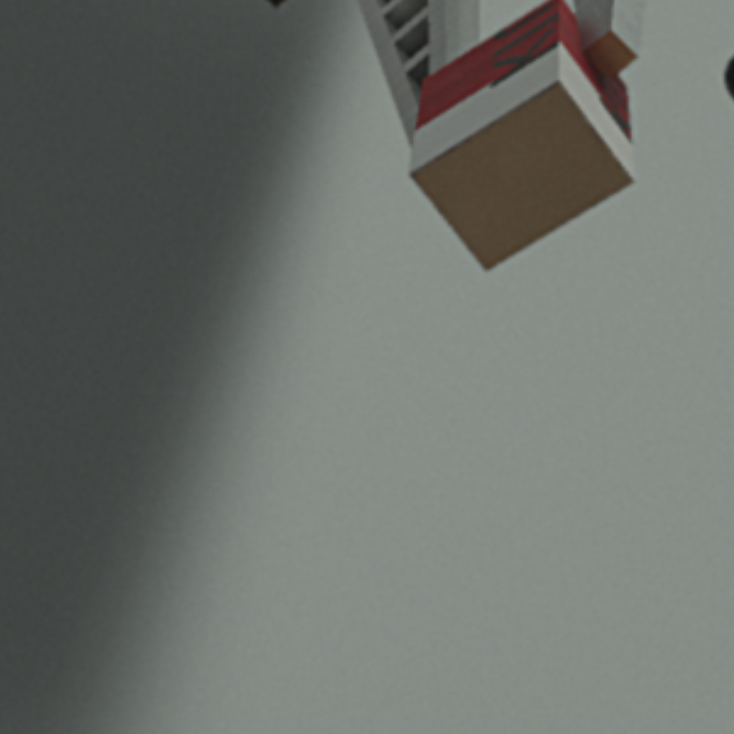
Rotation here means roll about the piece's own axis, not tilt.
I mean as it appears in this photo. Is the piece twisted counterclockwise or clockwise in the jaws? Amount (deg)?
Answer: 7 degrees clockwise

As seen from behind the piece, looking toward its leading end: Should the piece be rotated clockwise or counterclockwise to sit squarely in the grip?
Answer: clockwise
